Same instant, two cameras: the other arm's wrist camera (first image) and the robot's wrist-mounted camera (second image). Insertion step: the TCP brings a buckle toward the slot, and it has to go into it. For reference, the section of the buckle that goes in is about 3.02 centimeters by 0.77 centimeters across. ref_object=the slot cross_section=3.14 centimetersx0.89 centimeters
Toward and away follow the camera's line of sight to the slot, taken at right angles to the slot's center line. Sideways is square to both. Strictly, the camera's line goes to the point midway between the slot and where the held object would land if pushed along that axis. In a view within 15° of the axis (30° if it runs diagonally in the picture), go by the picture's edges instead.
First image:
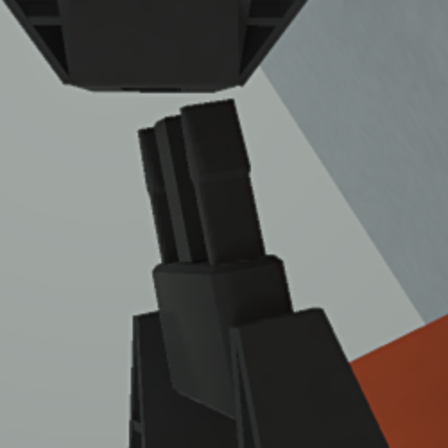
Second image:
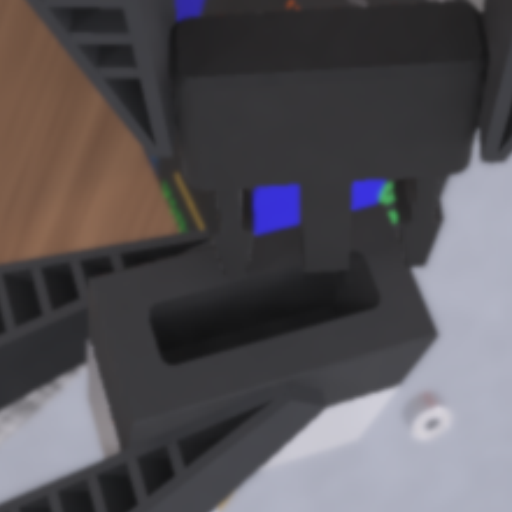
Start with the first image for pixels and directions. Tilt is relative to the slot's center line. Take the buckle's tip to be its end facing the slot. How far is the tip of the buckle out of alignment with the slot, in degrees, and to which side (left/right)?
11 degrees, left
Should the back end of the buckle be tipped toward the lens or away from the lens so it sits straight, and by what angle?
Away from the lens, 6°
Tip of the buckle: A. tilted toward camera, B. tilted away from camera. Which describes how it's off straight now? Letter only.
B
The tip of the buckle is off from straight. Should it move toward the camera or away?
toward
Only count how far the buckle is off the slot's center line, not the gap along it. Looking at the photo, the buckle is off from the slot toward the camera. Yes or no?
No
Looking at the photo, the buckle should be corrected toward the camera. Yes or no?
Yes
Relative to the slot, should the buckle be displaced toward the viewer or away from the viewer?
Toward the viewer
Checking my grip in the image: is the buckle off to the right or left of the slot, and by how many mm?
Right, 4.3 mm
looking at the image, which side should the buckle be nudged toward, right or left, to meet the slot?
left
